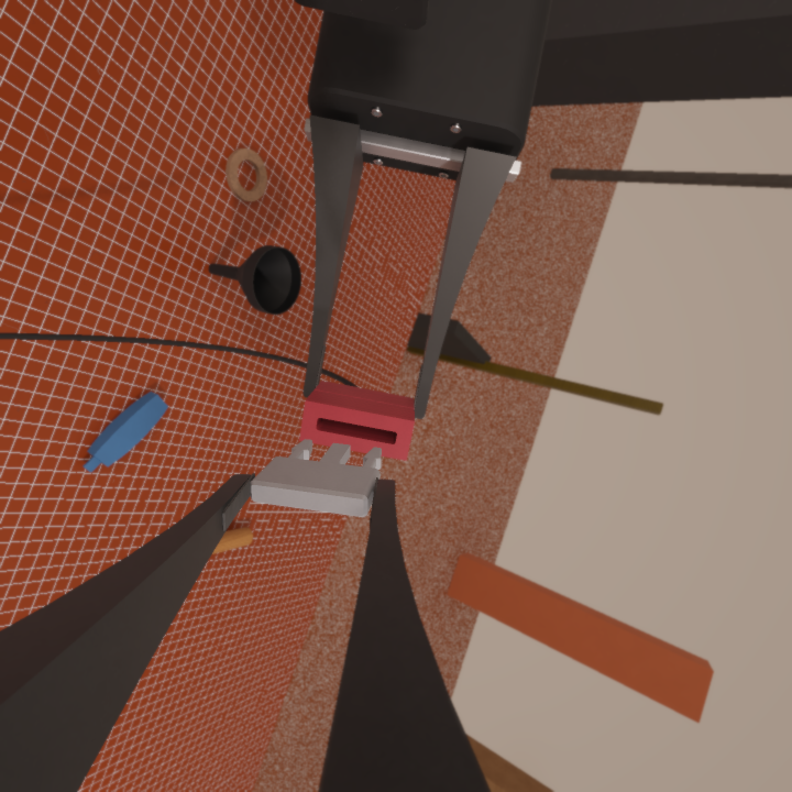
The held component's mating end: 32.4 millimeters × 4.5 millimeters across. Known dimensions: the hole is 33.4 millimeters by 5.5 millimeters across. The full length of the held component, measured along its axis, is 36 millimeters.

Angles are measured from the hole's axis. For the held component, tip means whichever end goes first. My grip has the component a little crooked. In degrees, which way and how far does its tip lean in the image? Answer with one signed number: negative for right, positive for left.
-7°
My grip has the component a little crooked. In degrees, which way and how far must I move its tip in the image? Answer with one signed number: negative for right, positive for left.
7°
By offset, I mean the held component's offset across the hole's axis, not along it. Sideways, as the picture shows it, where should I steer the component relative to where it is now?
Further right
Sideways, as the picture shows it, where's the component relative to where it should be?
Too far left
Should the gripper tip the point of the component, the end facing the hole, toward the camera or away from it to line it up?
Away from it
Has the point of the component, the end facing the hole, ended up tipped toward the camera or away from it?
Toward the camera
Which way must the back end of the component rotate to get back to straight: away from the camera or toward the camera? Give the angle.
Toward the camera, 7°
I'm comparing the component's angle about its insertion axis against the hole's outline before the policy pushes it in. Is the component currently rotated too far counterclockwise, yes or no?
Yes.
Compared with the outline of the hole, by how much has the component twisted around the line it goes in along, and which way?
Anticlockwise, 8°.
